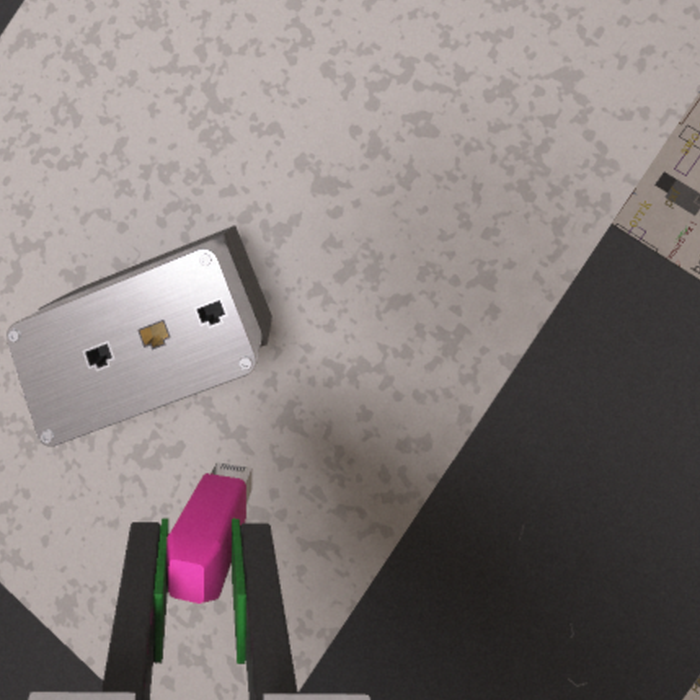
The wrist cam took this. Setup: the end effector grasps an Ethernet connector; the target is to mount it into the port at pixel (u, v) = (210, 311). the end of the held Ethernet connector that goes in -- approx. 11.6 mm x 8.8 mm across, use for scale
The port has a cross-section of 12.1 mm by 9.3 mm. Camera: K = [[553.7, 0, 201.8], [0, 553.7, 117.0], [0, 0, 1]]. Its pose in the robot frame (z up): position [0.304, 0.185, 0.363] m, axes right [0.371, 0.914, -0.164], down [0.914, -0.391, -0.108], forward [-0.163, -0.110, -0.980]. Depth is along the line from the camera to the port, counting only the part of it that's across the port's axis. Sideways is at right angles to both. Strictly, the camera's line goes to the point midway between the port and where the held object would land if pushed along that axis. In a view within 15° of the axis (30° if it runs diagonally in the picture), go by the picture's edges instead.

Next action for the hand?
Swing the Ethernet connector's rear end 6° right, pivoting on its leading end. Roll it 23° counterclockwise, as seen from its rear end. Shift the Ethernet connector 29.5 mm left and 24.8 mm toward the camera. Then guide it straight in.
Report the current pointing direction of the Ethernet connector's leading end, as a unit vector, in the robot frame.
[0.09, 0.07, -0.99]
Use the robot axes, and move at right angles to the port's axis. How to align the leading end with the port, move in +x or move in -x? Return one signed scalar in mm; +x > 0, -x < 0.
-38.3
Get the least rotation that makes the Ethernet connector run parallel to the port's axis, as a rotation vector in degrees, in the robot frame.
[-4, 5, 0]
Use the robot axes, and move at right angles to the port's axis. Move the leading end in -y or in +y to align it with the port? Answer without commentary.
-y
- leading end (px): (234, 475)
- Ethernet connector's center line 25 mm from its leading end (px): (215, 516)
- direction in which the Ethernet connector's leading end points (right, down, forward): [0.26, 0.17, 0.95]
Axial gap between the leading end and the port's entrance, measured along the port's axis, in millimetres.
Can't tell exactly from this far: roughly 50 to 79 mm. A closer look would settle it.
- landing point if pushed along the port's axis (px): (251, 390)
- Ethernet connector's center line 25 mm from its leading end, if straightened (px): (224, 523)
